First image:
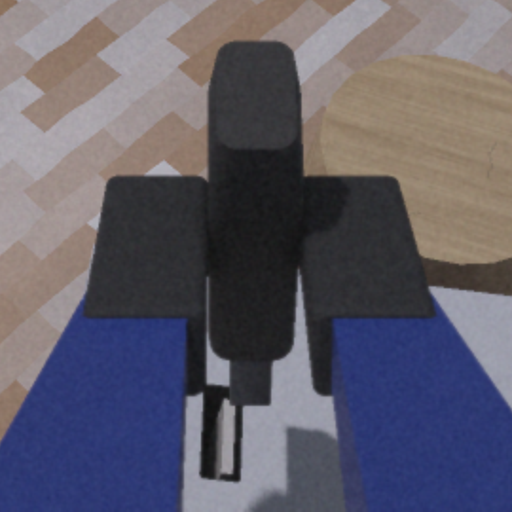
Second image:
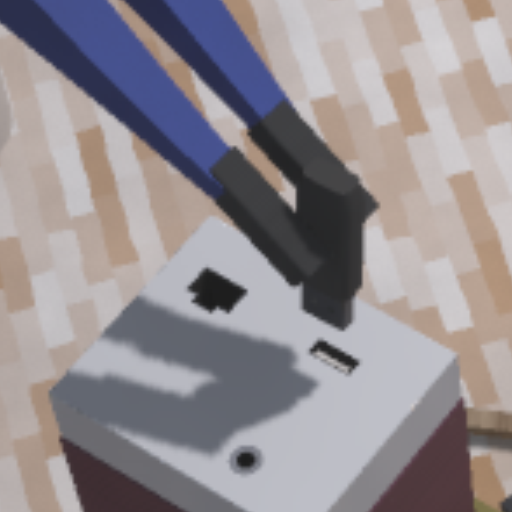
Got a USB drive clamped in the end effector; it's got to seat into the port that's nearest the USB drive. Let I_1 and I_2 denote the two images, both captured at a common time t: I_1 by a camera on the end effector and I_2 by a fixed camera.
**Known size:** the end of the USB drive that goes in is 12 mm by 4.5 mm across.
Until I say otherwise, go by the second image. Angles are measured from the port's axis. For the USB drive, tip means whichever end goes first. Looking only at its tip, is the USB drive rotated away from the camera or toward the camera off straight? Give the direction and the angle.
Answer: Toward the camera, 7°

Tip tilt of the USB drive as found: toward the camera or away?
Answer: As found, the tip is tilted 7° toward the camera.

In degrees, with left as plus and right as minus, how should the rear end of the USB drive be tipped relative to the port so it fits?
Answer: +7°

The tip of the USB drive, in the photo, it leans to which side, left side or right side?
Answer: left
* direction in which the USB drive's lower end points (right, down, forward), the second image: [-0.10, 0.66, 0.74]
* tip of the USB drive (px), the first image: (249, 358)

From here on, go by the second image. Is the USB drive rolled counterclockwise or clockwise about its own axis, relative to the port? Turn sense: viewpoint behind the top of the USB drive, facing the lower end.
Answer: counterclockwise
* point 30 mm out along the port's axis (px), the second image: (322, 286)

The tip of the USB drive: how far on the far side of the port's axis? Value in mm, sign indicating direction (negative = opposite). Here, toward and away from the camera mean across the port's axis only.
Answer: 0
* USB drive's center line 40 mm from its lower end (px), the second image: (330, 197)
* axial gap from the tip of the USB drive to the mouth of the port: 18 mm
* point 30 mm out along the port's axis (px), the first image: (271, 300)
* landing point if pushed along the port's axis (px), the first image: (221, 432)
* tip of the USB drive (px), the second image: (327, 315)
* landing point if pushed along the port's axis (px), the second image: (334, 356)
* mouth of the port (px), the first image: (221, 432)
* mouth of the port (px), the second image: (334, 357)
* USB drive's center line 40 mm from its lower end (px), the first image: (255, 139)
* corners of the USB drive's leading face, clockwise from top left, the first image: (228, 311), (268, 311), (270, 407), (229, 407)
